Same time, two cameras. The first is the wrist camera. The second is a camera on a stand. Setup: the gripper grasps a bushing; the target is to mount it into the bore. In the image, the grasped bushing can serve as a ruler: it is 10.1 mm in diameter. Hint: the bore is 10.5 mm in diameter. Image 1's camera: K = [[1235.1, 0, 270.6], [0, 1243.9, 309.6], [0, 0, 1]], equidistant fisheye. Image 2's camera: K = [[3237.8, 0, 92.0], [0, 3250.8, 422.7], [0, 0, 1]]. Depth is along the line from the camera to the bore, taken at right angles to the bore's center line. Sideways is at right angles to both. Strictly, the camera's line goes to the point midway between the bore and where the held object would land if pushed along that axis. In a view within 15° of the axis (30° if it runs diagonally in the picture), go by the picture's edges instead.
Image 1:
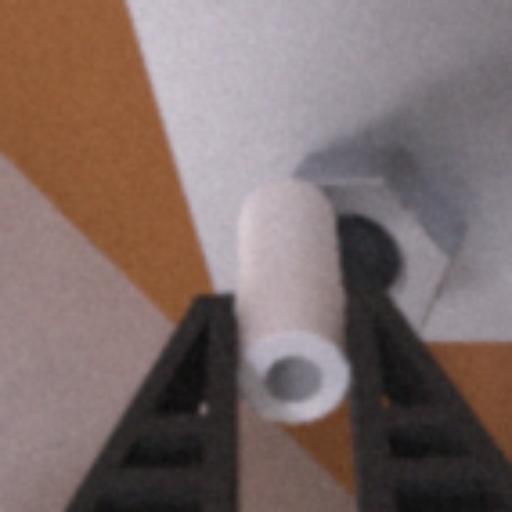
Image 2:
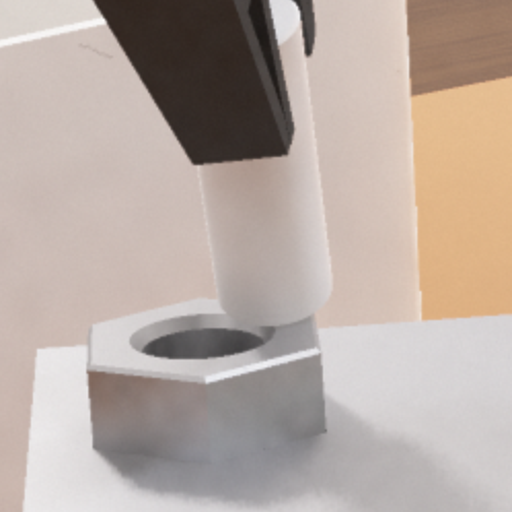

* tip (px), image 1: (287, 220)
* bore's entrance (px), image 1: (353, 262)
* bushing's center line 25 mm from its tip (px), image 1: (292, 358)
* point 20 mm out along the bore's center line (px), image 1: (289, 368)
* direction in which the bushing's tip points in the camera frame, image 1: [-0.01, -0.56, 0.83]
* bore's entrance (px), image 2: (202, 335)
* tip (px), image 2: (274, 289)
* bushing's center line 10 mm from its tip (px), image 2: (262, 197)
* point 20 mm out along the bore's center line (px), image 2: (185, 108)
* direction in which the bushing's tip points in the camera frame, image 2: [0.14, 0.75, 0.65]
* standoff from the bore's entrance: 2.0 mm
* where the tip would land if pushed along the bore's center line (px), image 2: (276, 311)
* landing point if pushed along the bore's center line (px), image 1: (293, 211)

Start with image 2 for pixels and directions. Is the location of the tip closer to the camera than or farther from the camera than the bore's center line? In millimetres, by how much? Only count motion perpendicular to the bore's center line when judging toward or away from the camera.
farther, 5.5 mm

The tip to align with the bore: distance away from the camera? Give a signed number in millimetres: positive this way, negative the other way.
-5.5

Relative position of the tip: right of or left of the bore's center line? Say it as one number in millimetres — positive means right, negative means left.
6.5

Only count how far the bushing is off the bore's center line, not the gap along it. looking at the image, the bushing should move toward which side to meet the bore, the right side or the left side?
the left side

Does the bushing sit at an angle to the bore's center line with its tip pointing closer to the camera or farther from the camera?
farther

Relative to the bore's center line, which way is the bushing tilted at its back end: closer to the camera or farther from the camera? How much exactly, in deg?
closer, 21.5°
